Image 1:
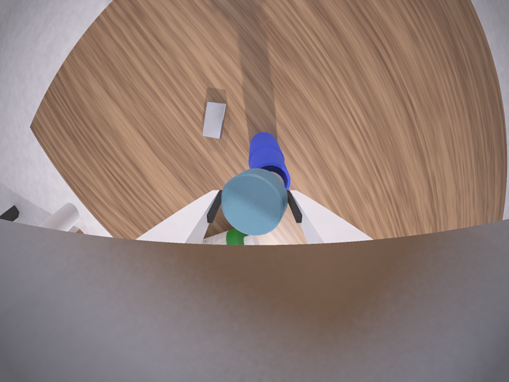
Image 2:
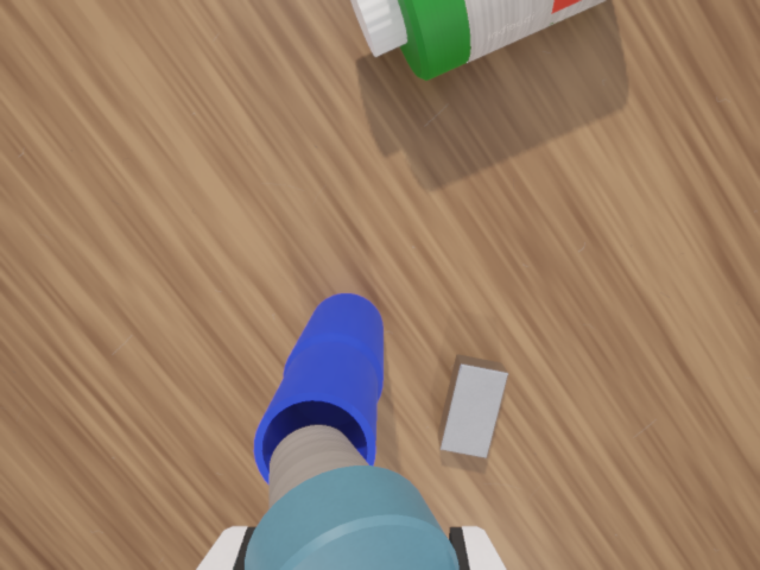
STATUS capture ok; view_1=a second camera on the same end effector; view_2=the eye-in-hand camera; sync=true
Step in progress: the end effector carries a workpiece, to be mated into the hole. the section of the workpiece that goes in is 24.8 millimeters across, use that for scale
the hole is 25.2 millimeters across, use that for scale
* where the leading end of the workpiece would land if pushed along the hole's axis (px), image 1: (270, 182)
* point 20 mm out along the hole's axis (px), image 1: (272, 194)
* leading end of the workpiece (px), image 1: (270, 185)
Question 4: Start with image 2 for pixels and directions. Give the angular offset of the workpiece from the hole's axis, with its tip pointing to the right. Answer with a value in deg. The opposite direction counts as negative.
-20
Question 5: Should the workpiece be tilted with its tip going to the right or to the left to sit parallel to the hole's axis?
right
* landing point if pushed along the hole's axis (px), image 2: (314, 450)
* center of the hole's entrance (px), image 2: (314, 450)
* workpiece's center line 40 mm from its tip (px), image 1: (250, 206)
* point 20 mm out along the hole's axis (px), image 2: (302, 498)
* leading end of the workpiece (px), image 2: (311, 462)
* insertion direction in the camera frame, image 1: [0.00, -0.43, 0.90]
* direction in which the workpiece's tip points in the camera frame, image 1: [0.33, -0.30, 0.90]
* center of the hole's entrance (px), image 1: (270, 182)
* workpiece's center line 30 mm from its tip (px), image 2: (346, 561)
